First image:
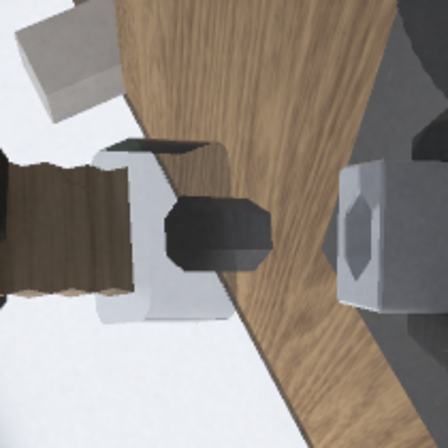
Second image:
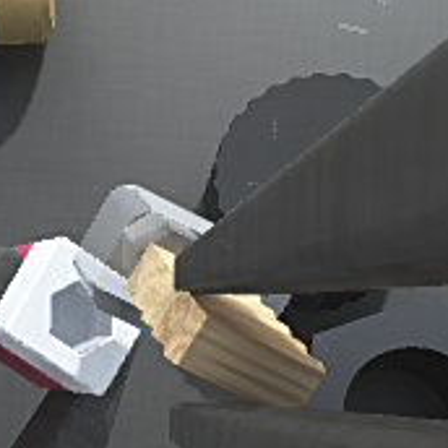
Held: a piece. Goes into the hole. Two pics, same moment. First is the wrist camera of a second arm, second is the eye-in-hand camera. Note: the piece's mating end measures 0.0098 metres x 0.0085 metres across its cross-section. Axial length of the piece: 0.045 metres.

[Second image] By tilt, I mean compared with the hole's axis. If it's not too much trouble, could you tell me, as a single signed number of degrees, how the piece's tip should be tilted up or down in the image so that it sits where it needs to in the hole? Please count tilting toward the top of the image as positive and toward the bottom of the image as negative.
-19°
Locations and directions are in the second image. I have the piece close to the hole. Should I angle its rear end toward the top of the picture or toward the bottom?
Top
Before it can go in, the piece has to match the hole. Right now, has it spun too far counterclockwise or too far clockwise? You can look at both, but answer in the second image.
counterclockwise
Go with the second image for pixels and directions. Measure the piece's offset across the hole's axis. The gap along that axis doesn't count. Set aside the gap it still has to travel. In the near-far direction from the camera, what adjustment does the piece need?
Move it nearer the camera.
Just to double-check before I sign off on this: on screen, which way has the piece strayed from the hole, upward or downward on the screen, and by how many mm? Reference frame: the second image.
Upward, 9 mm
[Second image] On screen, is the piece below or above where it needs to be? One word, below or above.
above
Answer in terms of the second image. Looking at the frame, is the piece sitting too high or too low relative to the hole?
Too high
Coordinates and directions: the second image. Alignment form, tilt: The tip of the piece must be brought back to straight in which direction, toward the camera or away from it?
The tip must be brought back 16° toward the camera.
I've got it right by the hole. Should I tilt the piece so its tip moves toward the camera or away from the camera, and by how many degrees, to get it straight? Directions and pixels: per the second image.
Tip toward the camera, 16°
